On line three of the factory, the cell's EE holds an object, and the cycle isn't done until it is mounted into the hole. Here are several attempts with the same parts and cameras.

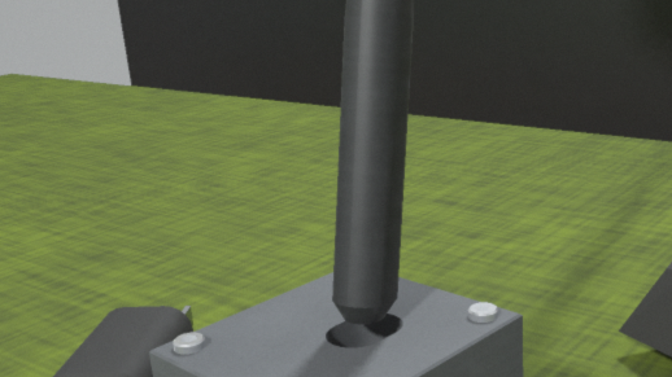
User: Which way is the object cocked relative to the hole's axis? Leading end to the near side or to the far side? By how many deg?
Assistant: 9° to the near side

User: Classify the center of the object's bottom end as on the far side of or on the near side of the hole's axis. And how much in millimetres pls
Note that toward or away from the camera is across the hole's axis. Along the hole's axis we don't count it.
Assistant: 0.6 mm to the far side

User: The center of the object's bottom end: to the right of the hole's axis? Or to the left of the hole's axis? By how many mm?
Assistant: 0.1 mm right

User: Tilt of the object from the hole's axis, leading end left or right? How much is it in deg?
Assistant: 7° left

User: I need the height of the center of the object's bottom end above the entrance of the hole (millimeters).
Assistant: 2.1

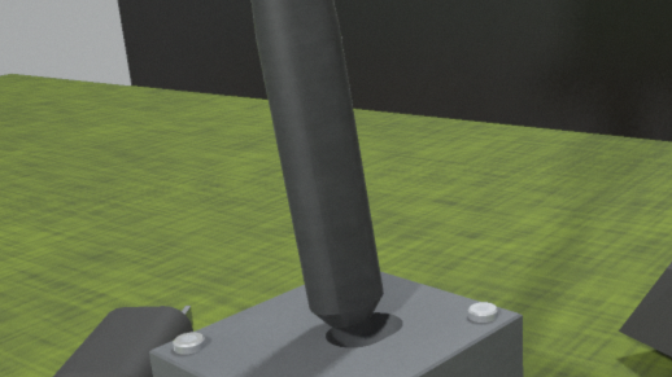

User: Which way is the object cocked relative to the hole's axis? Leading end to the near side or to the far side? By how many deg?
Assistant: 1° to the near side

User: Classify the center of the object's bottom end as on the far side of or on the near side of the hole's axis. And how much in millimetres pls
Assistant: 2.9 mm to the far side

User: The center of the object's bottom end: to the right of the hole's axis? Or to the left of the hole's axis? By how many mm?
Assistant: 2.6 mm left

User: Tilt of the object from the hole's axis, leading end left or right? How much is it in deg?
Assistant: 5° right

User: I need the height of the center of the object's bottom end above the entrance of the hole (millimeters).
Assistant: 1.3

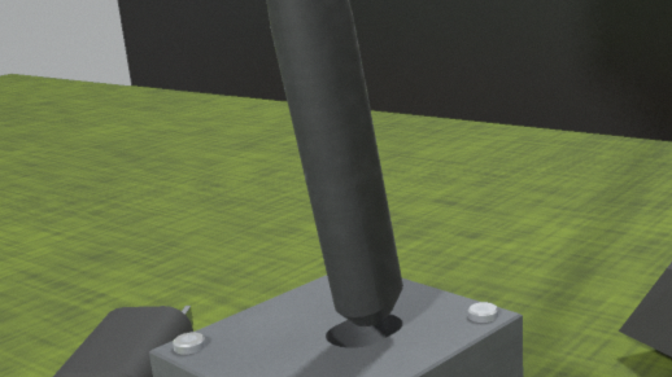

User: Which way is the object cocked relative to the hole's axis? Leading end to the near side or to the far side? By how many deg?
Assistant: 6° to the far side

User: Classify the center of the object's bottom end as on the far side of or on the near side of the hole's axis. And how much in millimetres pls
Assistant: 1.9 mm to the near side

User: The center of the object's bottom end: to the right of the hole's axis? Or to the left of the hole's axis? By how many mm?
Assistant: 1.8 mm right

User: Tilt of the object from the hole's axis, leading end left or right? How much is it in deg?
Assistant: 6° right

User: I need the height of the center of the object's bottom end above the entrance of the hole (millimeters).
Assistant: 4.0

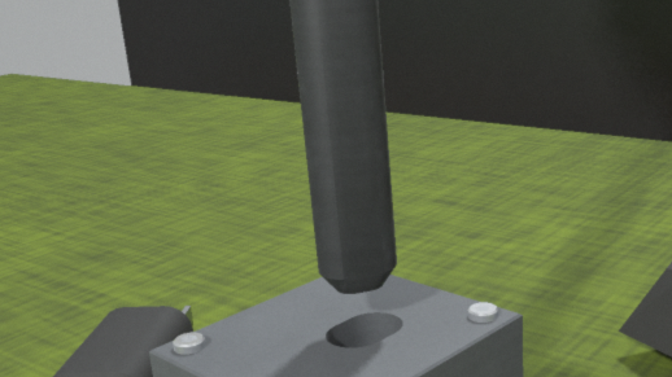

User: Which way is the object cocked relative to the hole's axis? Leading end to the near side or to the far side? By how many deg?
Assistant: 1° to the near side

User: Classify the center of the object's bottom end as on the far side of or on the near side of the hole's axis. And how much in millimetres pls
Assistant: 0.3 mm to the far side

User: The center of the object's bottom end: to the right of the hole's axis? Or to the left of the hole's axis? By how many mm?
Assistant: 0.3 mm left

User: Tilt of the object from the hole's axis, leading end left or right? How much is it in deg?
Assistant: 0°

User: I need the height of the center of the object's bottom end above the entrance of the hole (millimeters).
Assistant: 8.9

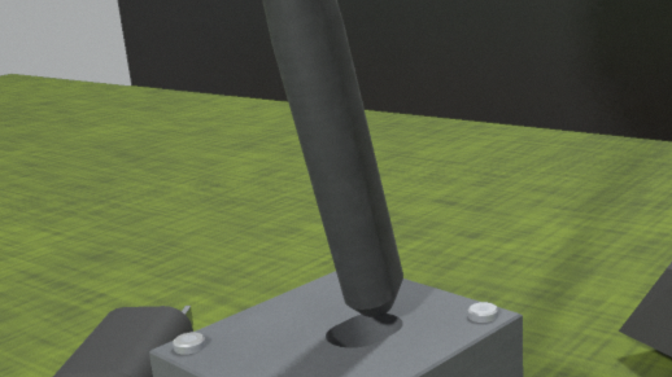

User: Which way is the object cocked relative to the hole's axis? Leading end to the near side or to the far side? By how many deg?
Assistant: 9° to the far side

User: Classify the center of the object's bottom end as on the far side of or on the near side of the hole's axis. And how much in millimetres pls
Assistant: 4.6 mm to the far side

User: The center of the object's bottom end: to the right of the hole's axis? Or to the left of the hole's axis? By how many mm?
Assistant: 3.1 mm right

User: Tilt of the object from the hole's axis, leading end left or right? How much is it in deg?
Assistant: 9° right

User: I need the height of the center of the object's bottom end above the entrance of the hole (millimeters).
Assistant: 3.1

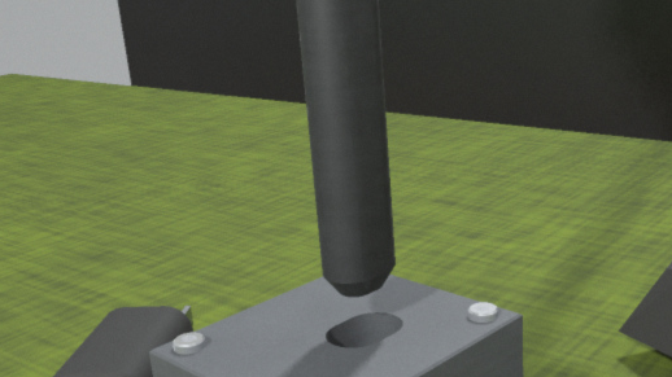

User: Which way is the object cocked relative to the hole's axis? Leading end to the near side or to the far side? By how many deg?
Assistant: 0°

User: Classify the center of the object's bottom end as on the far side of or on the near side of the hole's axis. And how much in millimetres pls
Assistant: 0.0 mm

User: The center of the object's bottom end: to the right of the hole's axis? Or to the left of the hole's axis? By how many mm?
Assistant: 0.0 mm

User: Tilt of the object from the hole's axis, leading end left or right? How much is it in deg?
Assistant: 0°

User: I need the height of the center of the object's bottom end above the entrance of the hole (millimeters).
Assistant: 8.7

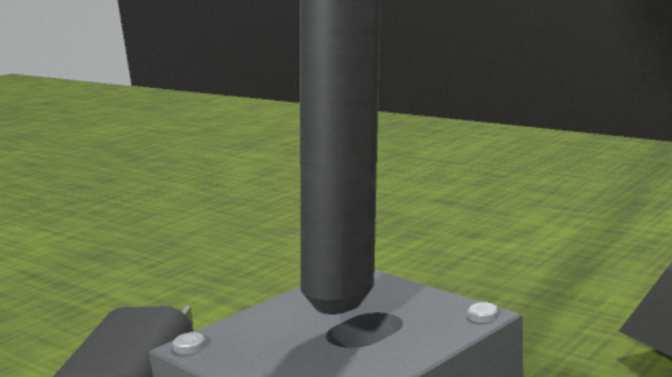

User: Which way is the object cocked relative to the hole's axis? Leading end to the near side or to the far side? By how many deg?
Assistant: 3° to the near side

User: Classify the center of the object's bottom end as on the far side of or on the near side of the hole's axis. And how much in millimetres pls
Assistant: 0.8 mm to the near side

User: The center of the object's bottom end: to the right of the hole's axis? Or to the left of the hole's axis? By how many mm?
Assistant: 4.7 mm left

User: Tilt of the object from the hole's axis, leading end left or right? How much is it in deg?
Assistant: 5° left

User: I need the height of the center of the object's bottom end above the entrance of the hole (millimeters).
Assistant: 5.7

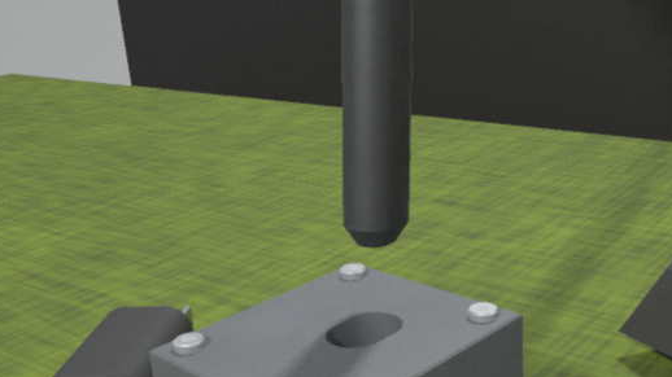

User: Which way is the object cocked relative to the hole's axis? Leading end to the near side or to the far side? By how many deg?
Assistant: 4° to the near side

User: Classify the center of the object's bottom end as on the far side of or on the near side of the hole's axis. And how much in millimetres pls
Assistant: 10.7 mm to the far side

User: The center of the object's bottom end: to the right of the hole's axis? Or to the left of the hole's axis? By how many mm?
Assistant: 3.6 mm right

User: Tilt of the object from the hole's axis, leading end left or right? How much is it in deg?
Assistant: 4° left

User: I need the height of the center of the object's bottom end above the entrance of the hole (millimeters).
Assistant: 13.9
